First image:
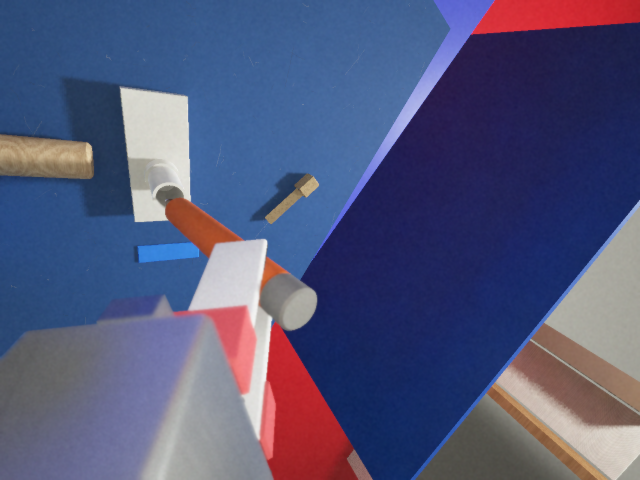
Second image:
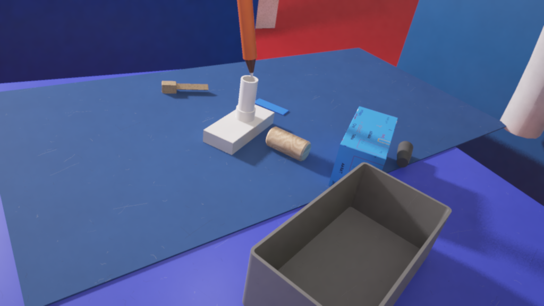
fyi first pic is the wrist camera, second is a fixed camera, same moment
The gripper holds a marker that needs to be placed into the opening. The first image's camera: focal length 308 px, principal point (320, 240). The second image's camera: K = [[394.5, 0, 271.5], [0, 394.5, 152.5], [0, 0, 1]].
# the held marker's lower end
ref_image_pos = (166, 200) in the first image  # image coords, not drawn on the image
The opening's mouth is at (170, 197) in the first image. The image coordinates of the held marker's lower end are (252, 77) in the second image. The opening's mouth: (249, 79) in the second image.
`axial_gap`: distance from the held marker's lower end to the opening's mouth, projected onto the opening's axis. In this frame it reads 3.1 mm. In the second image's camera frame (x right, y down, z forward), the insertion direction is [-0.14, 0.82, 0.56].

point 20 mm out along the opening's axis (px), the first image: (174, 208)

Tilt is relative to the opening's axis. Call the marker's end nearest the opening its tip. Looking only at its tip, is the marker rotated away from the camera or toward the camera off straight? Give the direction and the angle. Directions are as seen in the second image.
Toward the camera, 2°

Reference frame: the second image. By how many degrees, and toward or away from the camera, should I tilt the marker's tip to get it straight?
2 degrees, away from the camera.
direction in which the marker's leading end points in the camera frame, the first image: [-0.66, -0.35, 0.67]
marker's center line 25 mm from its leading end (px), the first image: (180, 211)
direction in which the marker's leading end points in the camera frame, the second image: [0.06, 0.84, 0.53]
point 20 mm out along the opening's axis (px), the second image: (251, 63)
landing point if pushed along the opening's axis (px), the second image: (251, 79)
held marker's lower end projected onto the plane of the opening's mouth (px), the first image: (165, 198)

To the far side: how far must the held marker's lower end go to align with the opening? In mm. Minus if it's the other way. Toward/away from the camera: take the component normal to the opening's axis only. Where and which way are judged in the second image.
1

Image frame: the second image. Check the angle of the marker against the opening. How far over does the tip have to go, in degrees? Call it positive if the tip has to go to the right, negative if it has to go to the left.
-12°

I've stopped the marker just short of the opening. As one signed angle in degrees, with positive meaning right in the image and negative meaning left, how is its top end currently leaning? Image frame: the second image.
-12°
